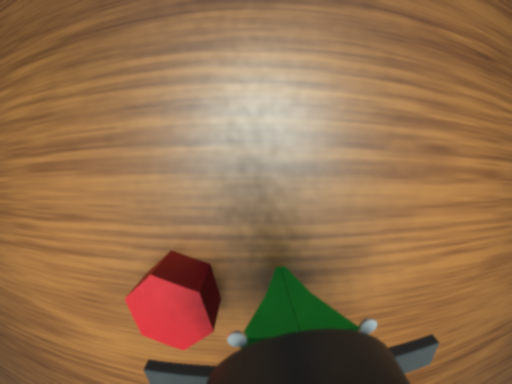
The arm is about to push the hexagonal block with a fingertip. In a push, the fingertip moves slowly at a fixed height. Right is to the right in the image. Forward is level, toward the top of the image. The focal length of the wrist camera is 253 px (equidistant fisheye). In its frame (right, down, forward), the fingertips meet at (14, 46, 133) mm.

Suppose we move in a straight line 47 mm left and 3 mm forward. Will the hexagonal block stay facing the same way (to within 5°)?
No.

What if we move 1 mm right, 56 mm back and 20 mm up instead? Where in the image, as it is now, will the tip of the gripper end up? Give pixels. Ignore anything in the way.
(281, 370)
